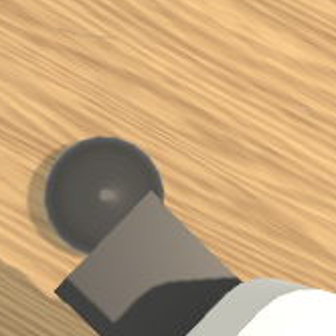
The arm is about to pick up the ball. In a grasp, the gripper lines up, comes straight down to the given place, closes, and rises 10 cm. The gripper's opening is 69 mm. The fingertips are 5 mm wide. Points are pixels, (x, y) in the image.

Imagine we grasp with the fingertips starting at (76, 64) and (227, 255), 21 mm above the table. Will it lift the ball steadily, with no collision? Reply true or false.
false
